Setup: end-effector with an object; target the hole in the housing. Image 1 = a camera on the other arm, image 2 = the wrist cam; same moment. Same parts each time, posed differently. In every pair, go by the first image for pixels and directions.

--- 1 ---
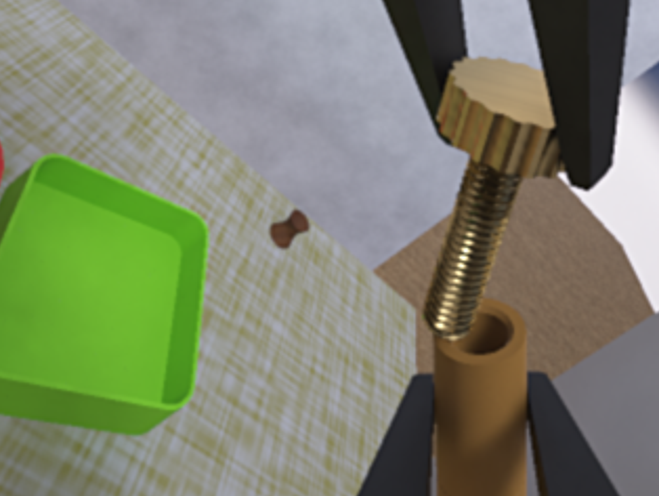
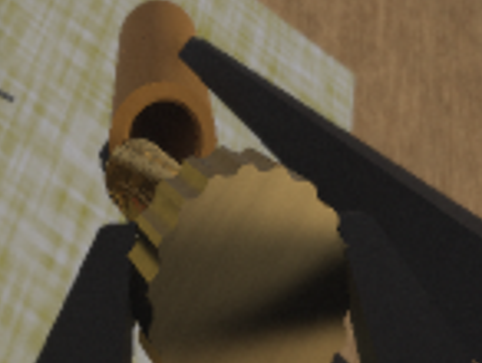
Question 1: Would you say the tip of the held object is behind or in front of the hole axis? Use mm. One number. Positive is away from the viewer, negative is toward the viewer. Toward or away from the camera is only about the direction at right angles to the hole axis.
+0.7
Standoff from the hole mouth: 1.5 mm

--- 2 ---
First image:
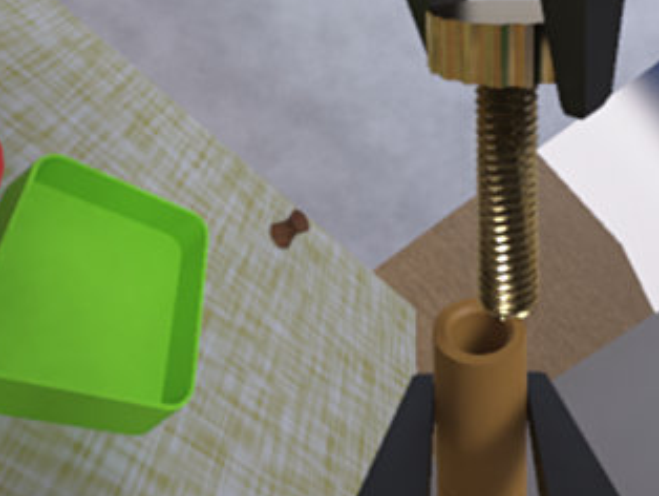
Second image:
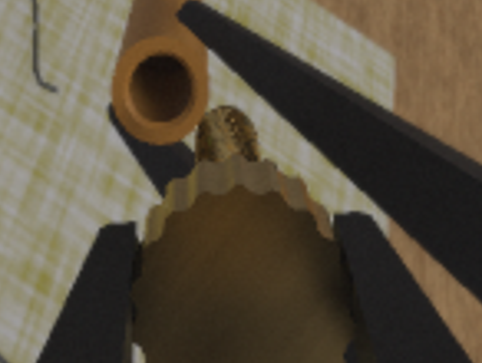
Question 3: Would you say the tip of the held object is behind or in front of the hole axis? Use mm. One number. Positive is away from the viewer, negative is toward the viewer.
-10.1
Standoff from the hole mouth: 13.1 mm

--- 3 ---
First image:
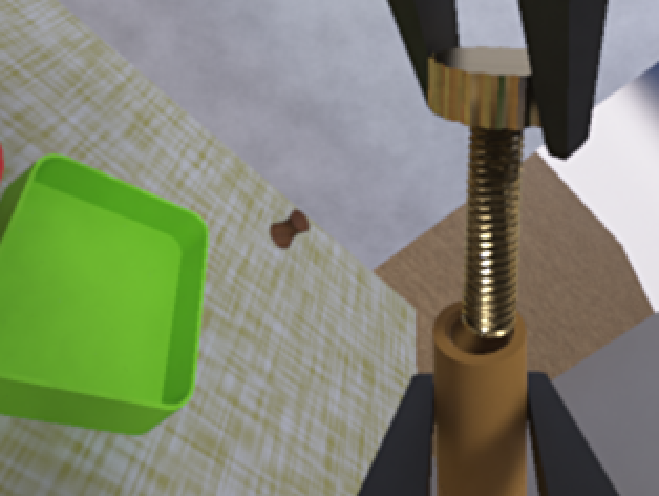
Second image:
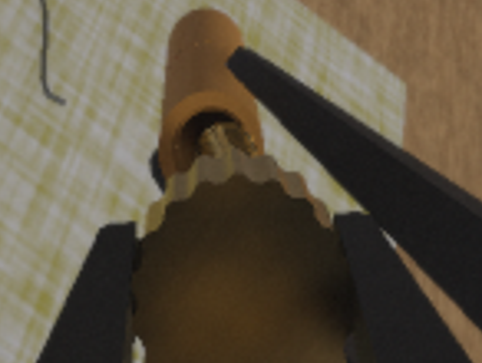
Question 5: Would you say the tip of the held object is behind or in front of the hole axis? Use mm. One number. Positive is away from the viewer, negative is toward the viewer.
-1.5
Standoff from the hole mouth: 2.9 mm
